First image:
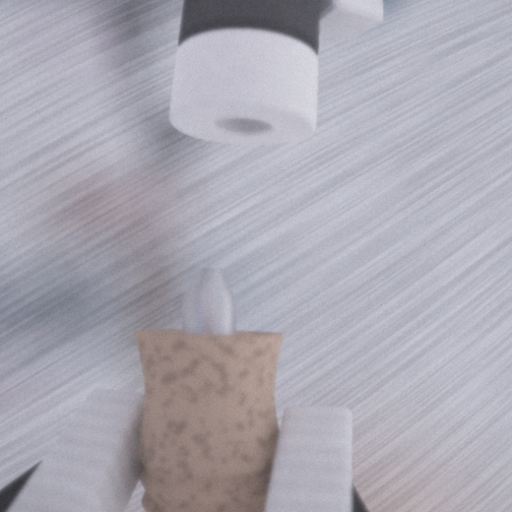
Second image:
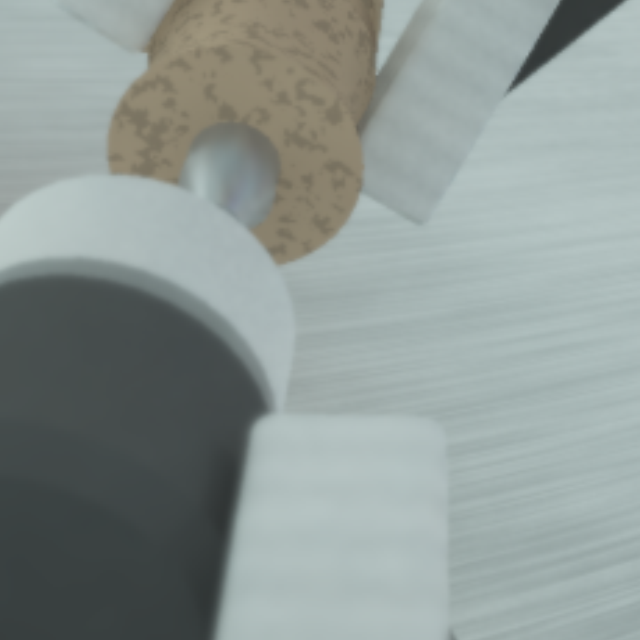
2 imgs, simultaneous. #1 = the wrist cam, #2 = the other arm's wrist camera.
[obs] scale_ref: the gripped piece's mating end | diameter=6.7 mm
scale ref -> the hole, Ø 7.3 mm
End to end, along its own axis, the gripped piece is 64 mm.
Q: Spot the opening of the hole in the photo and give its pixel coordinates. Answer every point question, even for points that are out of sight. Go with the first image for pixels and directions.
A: (242, 127)
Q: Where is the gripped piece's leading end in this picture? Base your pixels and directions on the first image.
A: (209, 268)
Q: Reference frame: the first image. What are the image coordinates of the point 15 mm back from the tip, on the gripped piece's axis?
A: (209, 388)
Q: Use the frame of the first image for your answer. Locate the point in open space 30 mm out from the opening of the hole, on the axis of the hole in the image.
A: (233, 372)
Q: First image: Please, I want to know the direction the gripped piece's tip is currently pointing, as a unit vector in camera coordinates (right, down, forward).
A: [-0.01, -0.98, 0.20]
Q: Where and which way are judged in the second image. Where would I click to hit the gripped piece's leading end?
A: (217, 222)
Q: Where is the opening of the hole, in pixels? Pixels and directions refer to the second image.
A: (132, 314)
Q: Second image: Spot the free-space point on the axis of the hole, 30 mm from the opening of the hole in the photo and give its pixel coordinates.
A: (213, 93)
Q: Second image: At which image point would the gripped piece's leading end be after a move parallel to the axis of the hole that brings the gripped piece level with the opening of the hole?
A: (172, 371)
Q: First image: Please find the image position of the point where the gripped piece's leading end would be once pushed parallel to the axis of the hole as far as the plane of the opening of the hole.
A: (217, 131)
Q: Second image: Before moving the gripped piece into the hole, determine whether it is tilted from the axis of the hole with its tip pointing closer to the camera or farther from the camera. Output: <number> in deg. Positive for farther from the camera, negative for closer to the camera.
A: 3
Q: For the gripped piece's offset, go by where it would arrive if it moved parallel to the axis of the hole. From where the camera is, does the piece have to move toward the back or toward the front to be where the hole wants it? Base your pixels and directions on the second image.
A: front
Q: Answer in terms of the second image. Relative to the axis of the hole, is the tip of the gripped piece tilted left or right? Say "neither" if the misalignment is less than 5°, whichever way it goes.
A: neither
